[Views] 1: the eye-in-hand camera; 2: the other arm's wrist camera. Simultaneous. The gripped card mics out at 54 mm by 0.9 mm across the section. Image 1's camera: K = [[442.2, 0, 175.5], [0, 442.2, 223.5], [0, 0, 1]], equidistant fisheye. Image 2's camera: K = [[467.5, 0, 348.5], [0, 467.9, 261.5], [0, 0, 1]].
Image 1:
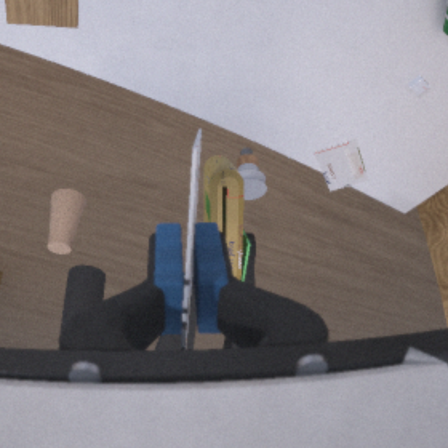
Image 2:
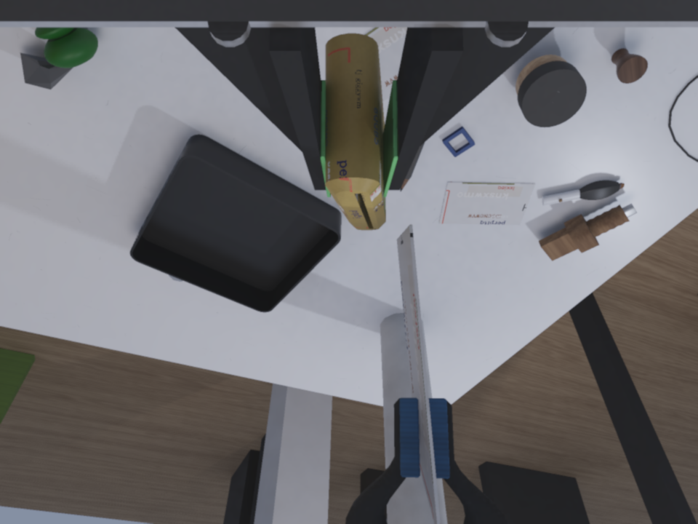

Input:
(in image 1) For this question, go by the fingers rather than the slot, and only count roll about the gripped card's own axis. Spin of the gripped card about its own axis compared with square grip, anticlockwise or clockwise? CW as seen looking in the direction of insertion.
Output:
Clockwise
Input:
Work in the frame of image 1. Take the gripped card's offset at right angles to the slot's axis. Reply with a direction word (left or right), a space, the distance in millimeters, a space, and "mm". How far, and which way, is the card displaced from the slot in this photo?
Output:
left 4.7 mm
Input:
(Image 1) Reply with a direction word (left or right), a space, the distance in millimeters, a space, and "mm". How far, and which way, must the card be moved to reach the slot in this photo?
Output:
right 4.7 mm
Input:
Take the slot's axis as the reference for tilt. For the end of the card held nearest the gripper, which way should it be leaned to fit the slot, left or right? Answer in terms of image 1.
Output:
right
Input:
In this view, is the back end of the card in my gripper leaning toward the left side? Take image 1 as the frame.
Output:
Yes
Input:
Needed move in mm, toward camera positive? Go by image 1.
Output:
-24.4 mm
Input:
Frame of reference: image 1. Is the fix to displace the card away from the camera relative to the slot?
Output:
Yes
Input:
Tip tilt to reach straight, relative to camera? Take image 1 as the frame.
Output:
5° toward the camera.
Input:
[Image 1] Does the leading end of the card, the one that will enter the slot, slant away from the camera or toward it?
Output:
away
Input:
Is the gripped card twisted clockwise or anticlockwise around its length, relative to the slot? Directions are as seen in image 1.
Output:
Clockwise
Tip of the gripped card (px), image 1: (196, 201)
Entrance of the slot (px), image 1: (223, 254)
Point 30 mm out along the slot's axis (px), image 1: (234, 288)
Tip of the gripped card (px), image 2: (403, 232)
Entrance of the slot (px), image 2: (365, 214)
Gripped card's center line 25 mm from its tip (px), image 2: (410, 307)
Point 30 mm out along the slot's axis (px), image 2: (366, 318)
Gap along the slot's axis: 2.4 mm
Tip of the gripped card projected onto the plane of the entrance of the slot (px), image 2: (403, 225)
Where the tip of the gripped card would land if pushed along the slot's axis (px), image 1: (195, 200)
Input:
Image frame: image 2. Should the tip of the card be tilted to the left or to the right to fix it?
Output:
The tip should be tilted to the right.
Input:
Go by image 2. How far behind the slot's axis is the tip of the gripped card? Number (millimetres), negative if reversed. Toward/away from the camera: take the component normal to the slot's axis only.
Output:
22.0
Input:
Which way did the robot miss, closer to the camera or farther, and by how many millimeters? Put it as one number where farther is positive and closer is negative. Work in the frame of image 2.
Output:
+22.0 mm
